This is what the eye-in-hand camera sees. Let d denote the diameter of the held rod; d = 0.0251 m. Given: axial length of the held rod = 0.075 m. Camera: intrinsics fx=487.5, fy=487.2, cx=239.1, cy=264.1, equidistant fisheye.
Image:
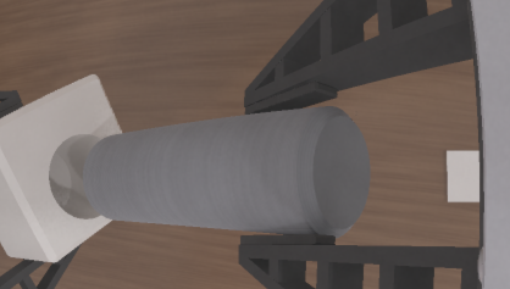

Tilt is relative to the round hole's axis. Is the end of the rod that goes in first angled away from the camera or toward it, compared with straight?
away

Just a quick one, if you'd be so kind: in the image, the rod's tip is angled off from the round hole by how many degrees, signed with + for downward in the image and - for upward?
-2°

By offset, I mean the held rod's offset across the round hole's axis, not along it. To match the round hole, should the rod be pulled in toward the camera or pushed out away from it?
Pulled in

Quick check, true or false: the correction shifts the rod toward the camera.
True

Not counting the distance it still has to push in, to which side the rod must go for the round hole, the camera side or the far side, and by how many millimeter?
To the camera side, 4.8 mm.

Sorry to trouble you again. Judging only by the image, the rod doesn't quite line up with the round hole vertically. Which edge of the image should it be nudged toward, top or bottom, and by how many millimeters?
Top, 1.6 mm

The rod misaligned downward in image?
Yes
